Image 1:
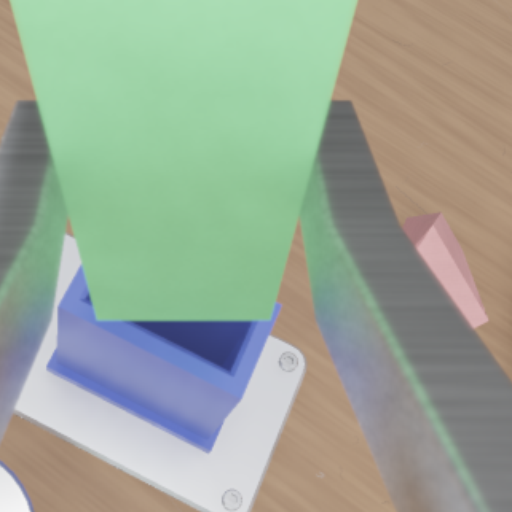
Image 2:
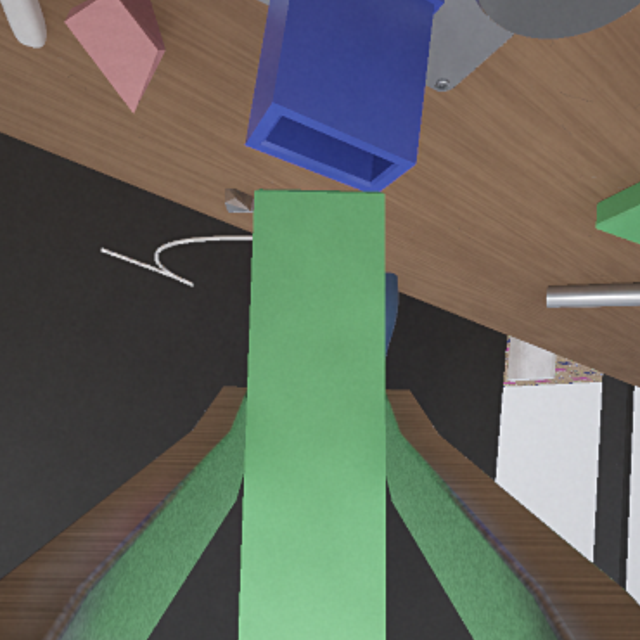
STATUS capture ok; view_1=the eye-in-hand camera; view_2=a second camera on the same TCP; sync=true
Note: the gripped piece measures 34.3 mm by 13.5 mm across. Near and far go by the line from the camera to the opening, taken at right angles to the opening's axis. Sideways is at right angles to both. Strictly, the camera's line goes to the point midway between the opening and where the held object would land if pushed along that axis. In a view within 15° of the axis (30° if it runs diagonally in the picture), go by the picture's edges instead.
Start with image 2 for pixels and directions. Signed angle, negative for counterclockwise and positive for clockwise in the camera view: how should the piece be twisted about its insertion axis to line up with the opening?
25°
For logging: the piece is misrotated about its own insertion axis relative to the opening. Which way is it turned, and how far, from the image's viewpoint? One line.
counterclockwise 25 degrees
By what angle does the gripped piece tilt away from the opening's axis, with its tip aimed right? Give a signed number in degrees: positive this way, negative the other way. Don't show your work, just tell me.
-7
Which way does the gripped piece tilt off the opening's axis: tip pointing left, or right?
left
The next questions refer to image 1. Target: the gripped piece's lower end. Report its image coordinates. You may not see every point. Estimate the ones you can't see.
(183, 288)
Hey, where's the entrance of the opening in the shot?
(171, 305)
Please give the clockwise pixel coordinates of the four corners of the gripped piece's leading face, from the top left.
(105, 262), (261, 262), (263, 315), (103, 315)
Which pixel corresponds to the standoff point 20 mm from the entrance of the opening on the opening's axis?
(182, 276)
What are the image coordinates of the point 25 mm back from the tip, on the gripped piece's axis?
(183, 245)
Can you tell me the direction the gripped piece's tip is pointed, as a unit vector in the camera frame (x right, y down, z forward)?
[0.00, 0.50, 0.87]
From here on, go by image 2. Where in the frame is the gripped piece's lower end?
(319, 200)
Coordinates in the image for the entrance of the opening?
(329, 154)
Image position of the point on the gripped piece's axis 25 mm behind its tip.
(318, 287)
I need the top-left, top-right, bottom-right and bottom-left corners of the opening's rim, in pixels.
(282, 118), (394, 165), (370, 185), (264, 143)
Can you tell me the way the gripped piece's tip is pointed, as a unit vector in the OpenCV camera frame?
[0.01, -0.99, 0.15]
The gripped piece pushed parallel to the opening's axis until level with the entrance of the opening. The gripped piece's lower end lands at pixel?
(326, 152)
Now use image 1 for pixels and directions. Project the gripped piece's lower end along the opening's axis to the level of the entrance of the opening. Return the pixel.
(175, 308)
